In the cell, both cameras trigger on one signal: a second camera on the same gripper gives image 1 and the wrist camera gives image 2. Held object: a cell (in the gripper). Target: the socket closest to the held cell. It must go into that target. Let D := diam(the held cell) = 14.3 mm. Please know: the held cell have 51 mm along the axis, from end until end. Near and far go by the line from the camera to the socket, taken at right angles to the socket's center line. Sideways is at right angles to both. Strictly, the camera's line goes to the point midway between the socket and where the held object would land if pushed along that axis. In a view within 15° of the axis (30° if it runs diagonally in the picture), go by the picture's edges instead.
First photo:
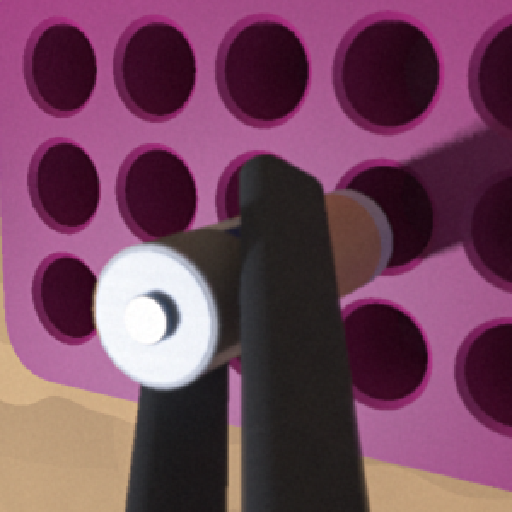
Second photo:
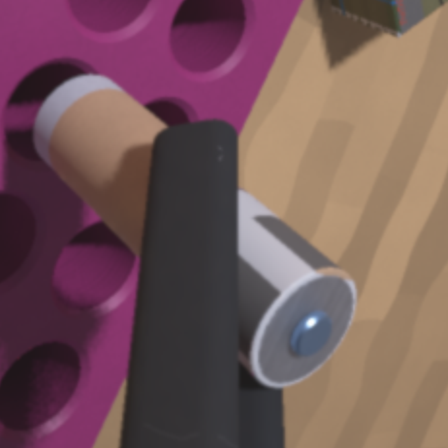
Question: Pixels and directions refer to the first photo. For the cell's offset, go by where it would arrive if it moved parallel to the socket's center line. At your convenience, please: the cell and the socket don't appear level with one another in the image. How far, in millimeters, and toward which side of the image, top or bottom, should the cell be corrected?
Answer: Toward the top, 1.2 mm

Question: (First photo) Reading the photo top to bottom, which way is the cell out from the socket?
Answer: Toward the bottom

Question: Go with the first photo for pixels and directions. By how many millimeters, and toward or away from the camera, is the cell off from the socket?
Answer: 2.5 mm away from the camera.

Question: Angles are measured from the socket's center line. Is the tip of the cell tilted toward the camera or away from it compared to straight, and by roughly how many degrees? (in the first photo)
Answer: Away from the camera, 4.9°

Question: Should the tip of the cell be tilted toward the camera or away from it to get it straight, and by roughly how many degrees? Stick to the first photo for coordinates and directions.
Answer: Toward the camera, 4.9°
